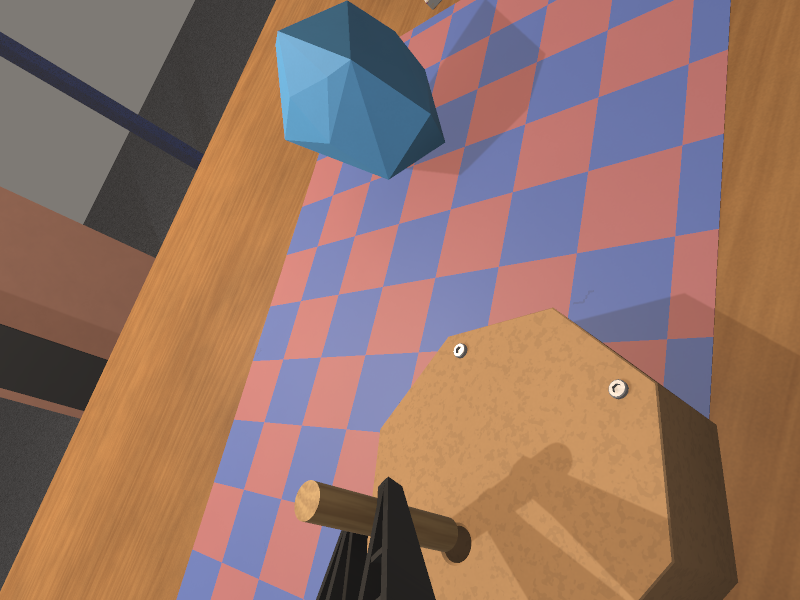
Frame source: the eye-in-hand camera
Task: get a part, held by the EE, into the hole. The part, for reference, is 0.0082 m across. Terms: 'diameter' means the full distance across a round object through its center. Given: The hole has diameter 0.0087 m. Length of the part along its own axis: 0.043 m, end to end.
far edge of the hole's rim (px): x=442, y=540
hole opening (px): x=455, y=543
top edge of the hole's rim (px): x=459, y=525
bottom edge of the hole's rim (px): x=452, y=562
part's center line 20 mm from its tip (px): x=388, y=520
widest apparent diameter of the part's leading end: 35 px
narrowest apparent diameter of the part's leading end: 25 px
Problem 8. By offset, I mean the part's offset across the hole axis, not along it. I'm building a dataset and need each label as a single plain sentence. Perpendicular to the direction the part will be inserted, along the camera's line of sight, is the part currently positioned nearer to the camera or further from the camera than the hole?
It is positioned further from the camera.
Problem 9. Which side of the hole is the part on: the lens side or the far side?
the far side
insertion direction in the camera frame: [0.69, 0.39, 0.60]
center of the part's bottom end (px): x=445, y=534
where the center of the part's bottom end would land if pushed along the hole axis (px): x=452, y=535
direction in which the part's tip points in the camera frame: [0.69, 0.39, 0.60]
